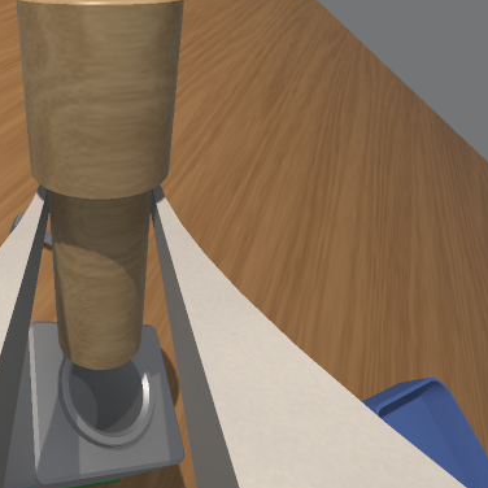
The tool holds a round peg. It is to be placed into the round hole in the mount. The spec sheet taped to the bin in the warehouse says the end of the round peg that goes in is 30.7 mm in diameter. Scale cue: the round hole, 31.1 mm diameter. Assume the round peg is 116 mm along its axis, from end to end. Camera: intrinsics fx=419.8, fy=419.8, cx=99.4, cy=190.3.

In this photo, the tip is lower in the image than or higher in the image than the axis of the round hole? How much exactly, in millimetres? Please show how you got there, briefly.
Tip at [99, 338], round hole at [110, 384]
Gap along the axis ≈ 9.4 mm
Pushed straight in, it lands at [88, 346]
Its miss has a component of 44.1 px toward the top of the picture
Scale that way ≈ 2.79 px/mm
Offset = 44.1 / 2.79 = 15.8 mm
=> Higher, 15.8 mm
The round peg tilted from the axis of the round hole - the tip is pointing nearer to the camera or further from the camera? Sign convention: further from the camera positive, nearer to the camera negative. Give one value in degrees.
10
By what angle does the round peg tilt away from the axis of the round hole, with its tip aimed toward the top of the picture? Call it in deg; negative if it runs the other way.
-32
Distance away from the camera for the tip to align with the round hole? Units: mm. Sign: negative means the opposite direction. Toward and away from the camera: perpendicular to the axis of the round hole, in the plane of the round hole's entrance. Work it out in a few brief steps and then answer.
Tip at [99, 338], round hole at [110, 384]
Gap along the axis ≈ 9.4 mm
Pushed straight in, it lands at [88, 346]
Its miss has a component of 0.3 px nearer to the camera
Scale that way ≈ 2.27 px/mm
Offset = 0.3 / 2.27 = 0.1 mm
=> 0.1
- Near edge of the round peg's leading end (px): [72, 358]
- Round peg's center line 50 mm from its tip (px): [99, 225]
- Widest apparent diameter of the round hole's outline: 91 px
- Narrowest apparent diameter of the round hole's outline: 71 px
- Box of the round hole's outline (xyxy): [72, 343, 145, 431]
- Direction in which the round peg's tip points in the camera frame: [0.00, 0.88, 0.48]
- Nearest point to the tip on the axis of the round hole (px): [123, 377]
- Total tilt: 34°
